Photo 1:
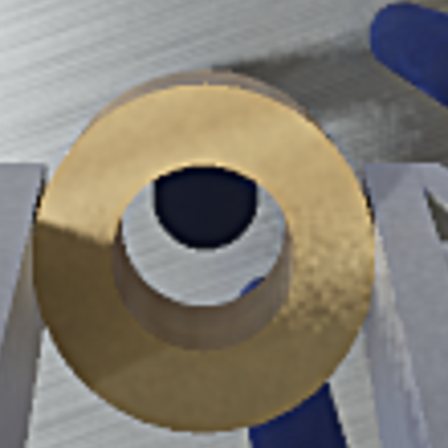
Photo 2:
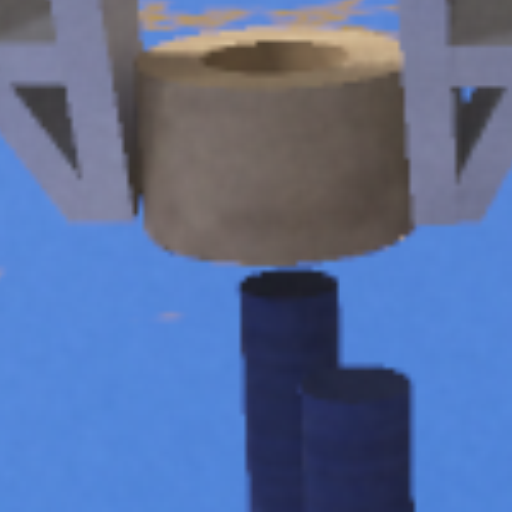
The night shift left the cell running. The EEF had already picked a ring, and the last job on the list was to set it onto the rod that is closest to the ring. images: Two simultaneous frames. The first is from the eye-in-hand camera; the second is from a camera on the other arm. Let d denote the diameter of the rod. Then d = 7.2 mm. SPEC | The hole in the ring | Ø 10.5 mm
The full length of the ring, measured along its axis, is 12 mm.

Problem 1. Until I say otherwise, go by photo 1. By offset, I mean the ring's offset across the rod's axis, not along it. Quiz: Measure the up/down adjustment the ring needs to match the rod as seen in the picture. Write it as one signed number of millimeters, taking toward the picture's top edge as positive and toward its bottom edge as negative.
+1 mm
